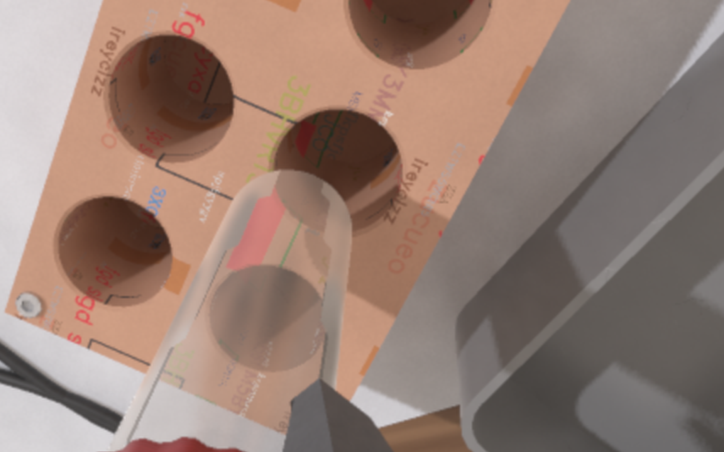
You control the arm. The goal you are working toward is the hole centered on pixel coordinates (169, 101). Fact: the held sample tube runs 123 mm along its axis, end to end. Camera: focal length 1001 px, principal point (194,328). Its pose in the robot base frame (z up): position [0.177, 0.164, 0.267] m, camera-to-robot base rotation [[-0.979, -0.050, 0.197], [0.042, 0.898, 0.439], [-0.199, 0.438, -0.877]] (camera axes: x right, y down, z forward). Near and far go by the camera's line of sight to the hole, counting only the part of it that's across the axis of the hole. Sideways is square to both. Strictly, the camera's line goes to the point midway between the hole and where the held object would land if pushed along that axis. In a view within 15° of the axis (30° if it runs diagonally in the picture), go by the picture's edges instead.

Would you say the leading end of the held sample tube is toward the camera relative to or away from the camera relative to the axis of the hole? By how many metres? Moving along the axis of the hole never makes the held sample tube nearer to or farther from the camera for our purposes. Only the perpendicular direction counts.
away, 0.0037 m
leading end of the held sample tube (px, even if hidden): (288,230)
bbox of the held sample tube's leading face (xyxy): [231, 175, 345, 284]

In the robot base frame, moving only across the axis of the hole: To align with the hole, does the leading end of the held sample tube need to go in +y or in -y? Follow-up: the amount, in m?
-y, 0.0210 m

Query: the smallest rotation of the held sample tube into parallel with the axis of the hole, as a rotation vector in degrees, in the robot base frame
[-3, 1, 0]

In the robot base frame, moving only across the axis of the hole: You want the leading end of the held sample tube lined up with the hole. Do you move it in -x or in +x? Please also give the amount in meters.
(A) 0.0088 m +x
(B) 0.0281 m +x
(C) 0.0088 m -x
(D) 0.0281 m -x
B
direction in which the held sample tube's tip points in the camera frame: [0.18, -0.40, 0.90]

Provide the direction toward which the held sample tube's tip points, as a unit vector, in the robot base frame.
[0.02, 0.04, -1.00]

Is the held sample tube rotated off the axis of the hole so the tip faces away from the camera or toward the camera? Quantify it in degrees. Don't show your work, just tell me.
away, 2.9°

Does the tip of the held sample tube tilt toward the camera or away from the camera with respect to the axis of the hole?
away
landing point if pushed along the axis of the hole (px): (299,197)
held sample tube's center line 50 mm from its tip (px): (259,329)
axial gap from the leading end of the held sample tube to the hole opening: 0.0209 m
